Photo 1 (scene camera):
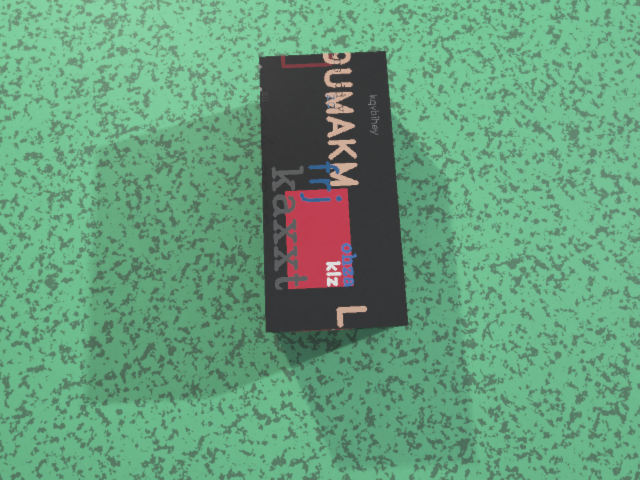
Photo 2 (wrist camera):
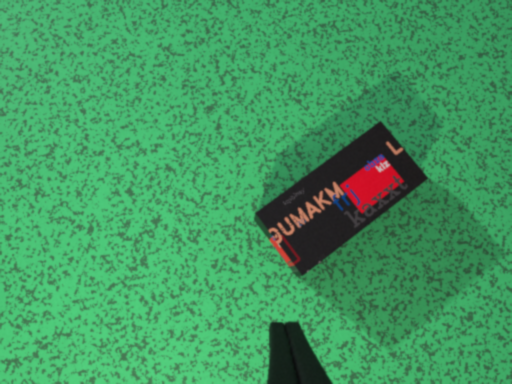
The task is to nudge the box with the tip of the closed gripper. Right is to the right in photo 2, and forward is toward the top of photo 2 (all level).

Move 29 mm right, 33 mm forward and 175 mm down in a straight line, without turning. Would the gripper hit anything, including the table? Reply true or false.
true
